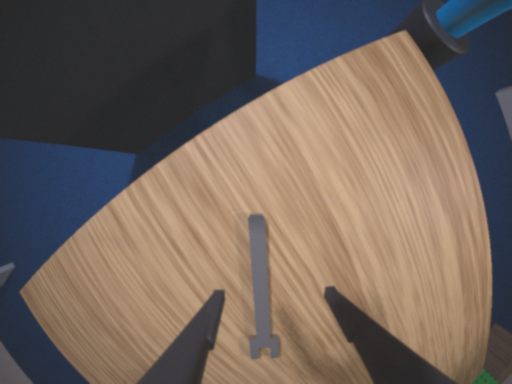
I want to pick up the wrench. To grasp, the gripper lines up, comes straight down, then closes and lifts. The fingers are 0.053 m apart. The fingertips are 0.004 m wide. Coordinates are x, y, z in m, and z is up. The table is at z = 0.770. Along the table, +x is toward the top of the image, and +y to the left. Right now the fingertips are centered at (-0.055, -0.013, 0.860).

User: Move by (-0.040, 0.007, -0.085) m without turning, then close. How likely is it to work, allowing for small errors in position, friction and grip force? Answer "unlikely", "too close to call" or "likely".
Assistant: too close to call

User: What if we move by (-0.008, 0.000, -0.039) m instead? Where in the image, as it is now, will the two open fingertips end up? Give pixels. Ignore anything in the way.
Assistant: (232, 277) and (307, 275)

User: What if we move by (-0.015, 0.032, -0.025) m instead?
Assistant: (183, 293) and (262, 295)
